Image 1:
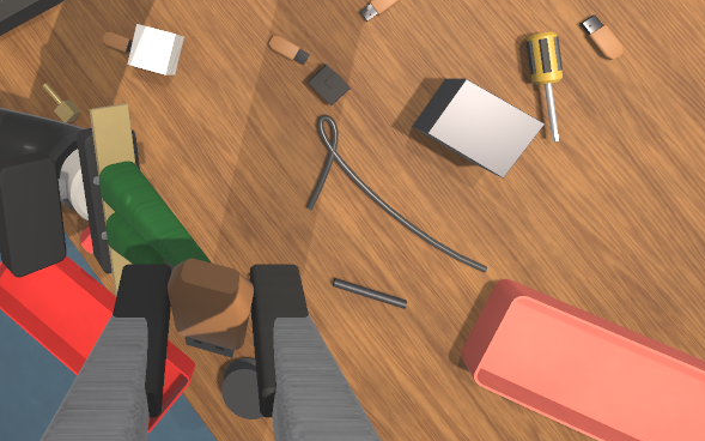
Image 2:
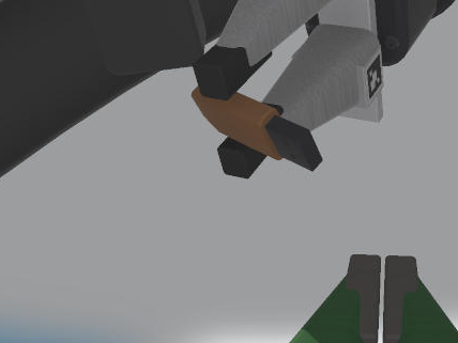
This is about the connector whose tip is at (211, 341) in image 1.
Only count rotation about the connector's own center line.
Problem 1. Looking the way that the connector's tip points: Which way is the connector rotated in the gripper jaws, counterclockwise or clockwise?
clockwise
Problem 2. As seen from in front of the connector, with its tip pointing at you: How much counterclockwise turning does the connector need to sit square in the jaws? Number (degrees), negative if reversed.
-15
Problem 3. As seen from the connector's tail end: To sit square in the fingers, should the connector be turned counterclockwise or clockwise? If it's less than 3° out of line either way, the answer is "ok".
counterclockwise
